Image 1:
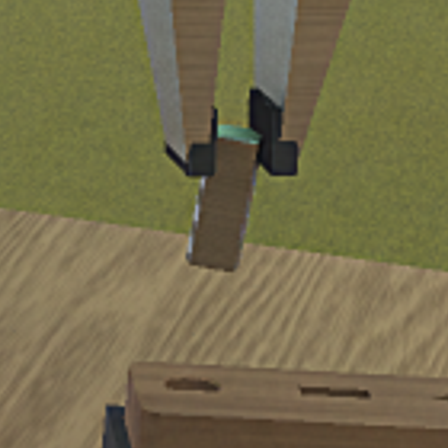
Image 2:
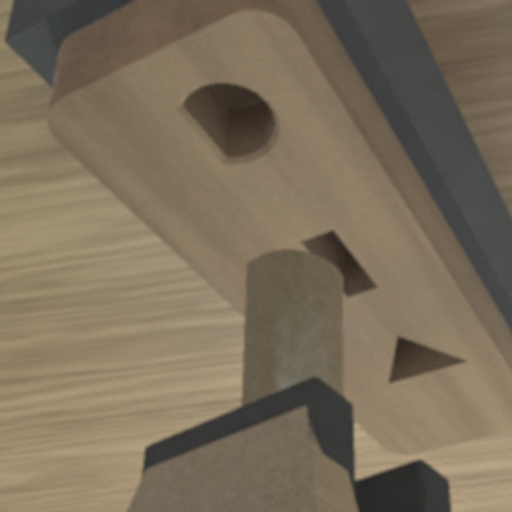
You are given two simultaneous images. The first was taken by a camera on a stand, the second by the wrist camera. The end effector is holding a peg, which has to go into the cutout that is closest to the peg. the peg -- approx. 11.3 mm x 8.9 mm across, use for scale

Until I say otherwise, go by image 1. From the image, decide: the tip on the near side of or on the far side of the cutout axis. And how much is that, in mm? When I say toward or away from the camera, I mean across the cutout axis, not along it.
far side, 7.8 mm
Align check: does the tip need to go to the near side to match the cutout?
yes
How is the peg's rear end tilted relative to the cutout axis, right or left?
right
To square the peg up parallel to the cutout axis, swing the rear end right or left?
left
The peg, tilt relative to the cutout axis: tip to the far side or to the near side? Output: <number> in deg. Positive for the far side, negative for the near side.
3
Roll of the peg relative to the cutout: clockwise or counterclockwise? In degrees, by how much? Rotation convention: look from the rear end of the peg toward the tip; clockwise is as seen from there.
clockwise, 10°
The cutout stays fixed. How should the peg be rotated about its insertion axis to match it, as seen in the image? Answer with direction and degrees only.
counterclockwise 10 degrees
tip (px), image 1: [211, 264]
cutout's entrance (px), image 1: [192, 384]
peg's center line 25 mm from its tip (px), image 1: [233, 152]
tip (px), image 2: [291, 276]
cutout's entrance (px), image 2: [227, 125]
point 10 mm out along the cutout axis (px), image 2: [224, 187]
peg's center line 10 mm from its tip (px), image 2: [289, 359]
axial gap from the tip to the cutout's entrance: 24.0 mm
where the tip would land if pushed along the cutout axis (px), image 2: [291, 117]
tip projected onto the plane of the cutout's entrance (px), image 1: [199, 373]
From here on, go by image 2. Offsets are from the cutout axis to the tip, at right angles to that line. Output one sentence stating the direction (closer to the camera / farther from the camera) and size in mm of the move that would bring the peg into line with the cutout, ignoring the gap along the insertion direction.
Move it 2.0 mm farther from the camera.
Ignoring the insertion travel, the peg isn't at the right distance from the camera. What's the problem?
It's too close to the camera.
